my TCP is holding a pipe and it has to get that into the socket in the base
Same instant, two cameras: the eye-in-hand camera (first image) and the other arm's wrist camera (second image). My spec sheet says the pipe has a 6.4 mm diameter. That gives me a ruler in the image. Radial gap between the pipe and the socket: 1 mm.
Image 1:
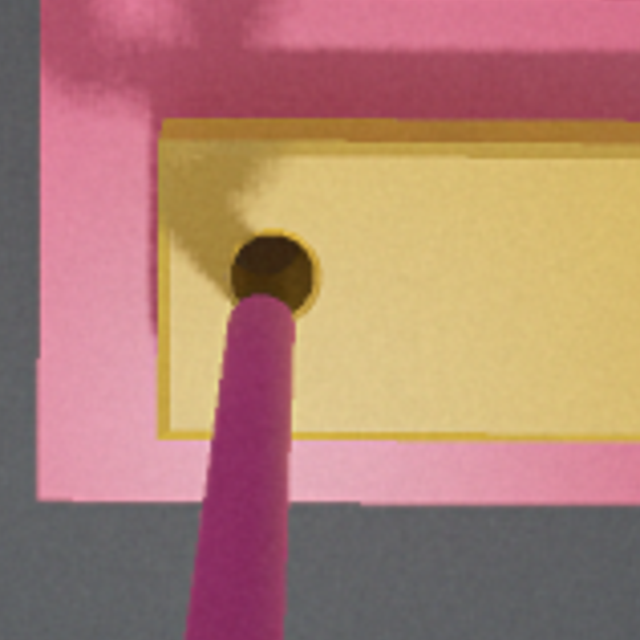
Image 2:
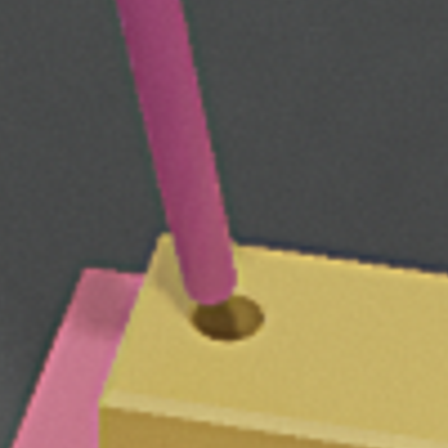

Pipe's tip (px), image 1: [261, 326]
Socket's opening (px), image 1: [272, 277]
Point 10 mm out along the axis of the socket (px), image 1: [278, 301]
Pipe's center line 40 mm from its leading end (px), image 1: [236, 611]
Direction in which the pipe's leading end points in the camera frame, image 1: [0.07, -0.26, 0.96]
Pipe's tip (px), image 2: [210, 281]
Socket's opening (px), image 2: [228, 313]
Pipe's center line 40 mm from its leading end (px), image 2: [160, 56]
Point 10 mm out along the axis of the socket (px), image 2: [228, 249]
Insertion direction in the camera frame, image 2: [-0.03, 0.80, 0.60]
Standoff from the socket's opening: 7 mm
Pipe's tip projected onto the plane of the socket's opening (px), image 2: [210, 328]
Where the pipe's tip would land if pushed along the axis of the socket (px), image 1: [258, 307]
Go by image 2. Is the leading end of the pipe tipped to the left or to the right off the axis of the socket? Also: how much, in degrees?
Right, 7 degrees
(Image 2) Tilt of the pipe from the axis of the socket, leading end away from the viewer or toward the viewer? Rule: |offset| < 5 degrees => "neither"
Away
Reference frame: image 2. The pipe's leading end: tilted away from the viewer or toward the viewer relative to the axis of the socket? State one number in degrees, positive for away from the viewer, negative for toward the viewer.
12
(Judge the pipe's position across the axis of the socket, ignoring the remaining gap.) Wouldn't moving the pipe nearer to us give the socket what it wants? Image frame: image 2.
No
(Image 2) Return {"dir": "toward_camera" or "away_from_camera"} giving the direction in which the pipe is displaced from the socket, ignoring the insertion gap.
{"dir": "toward_camera"}
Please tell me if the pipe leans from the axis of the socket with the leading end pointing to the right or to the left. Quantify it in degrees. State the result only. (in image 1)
Right, 5 degrees
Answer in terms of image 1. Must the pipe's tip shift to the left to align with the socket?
No
